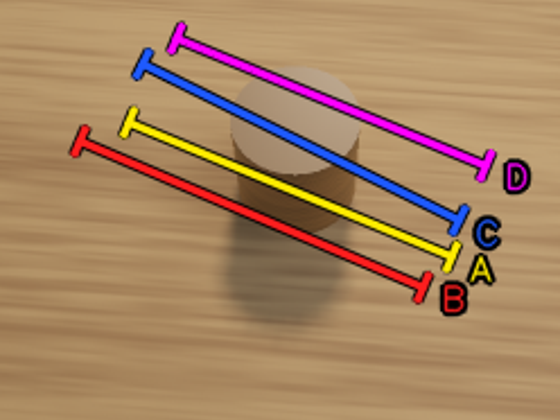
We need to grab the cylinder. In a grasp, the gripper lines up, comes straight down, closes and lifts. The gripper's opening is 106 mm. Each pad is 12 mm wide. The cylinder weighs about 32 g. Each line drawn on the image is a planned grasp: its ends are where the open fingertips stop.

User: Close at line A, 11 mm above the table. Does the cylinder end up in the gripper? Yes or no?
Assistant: Yes
